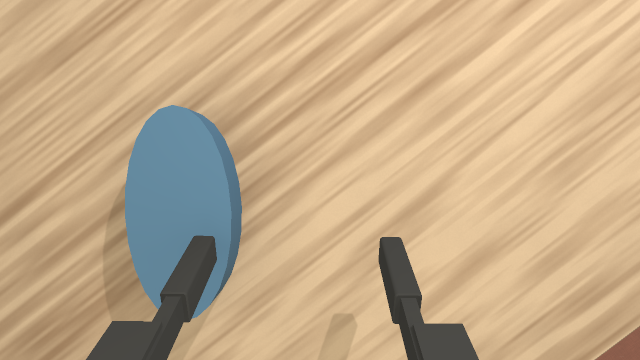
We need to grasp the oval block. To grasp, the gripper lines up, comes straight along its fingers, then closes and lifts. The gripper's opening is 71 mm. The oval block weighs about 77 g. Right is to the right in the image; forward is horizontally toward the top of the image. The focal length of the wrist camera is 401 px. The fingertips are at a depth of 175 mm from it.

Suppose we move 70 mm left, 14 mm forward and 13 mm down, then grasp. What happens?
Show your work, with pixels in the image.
Open fingertips: (74, 213) and (226, 214)
Their height above the table: 16 mm
Way in: a finger hits the oval block at (231, 237).
Answer: A finger hits the oval block on the way in.
